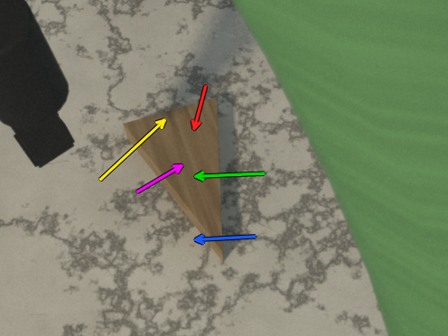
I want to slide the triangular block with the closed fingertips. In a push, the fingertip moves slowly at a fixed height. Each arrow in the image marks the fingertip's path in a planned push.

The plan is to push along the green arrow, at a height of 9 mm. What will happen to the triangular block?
It slides, and turns clockwise by about 25° (seen from above).
